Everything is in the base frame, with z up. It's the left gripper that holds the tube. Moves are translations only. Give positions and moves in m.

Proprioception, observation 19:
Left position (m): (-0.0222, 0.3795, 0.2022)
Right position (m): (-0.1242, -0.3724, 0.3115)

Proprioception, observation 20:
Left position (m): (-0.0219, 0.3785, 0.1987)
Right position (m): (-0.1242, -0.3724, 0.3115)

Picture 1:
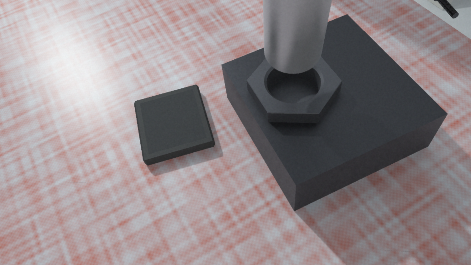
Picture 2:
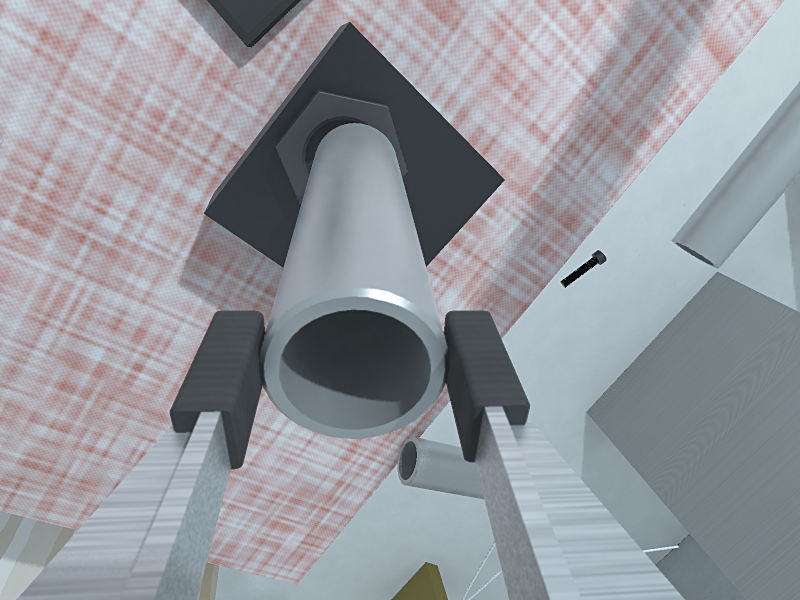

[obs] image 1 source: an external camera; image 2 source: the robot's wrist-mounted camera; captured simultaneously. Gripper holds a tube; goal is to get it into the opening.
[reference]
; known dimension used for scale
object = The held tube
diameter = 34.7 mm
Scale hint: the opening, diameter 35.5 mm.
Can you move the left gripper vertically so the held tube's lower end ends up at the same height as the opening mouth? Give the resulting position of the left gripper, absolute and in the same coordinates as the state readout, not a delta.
(-0.0219, 0.3785, 0.1742)
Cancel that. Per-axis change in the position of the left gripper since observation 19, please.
(0.0003, -0.0010, -0.0035)
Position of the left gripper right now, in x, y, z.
(-0.0219, 0.3785, 0.1987)
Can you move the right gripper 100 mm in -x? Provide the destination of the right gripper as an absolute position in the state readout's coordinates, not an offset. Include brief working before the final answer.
Now at (-0.1242, -0.3724, 0.3115)
Move by (-0.1000, 0.0000, 0.0000)
x: -0.1242 - 0.1000 = -0.2242
y: -0.3724 + 0.0000 = -0.3724
z: 0.3115 + 0.0000 = 0.3115
=> (-0.2242, -0.3724, 0.3115)
